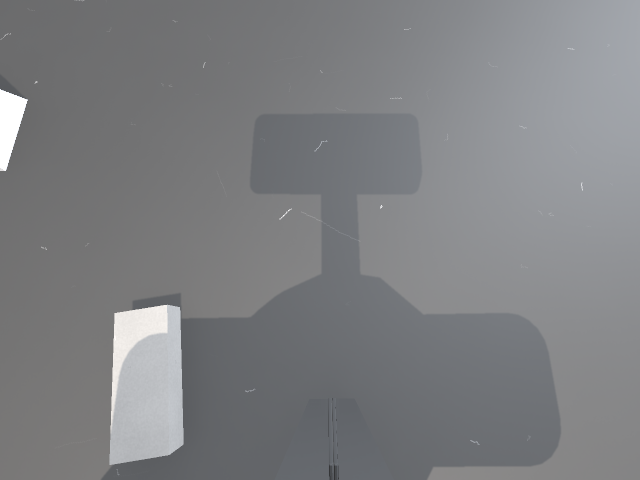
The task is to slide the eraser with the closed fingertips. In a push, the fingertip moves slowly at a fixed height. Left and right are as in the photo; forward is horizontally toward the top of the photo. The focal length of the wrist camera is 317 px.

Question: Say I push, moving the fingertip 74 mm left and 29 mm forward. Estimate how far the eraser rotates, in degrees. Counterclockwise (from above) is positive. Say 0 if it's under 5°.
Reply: 38

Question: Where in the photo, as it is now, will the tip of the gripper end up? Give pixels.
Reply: [143, 321]

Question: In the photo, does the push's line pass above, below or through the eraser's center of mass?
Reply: Above it

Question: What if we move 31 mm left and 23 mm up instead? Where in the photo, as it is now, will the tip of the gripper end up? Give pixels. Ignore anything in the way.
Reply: [225, 420]

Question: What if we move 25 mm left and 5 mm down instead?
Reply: [266, 401]

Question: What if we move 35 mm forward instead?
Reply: [331, 305]
